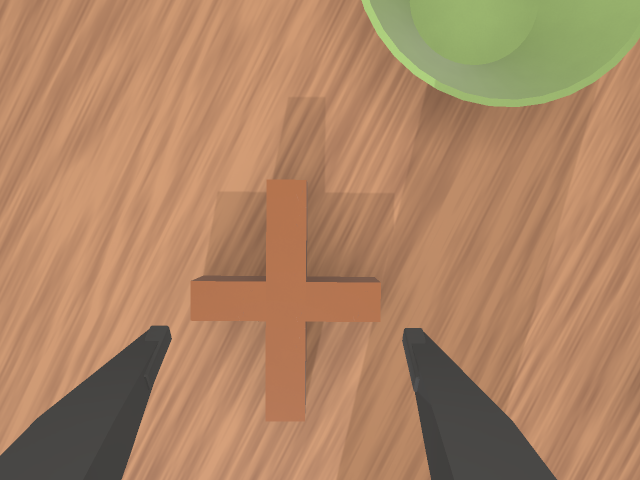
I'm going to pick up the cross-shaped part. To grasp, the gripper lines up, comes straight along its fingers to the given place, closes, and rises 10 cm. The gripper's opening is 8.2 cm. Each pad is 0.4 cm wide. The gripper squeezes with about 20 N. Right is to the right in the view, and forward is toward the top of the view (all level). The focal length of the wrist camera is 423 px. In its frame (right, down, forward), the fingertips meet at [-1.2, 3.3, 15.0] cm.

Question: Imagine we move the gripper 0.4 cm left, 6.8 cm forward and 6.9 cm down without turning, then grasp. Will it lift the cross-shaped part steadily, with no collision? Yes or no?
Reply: No

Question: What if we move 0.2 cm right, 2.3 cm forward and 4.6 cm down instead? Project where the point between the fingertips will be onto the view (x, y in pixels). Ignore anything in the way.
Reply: [297, 259]

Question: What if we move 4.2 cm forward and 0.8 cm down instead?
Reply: [287, 215]
